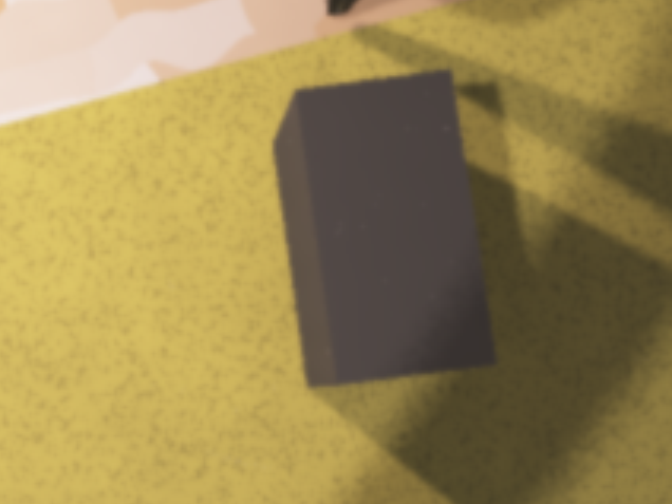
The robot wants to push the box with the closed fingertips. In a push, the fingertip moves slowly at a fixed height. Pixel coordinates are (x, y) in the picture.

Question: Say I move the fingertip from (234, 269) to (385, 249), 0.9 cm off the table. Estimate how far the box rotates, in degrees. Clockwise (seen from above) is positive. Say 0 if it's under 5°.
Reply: 0
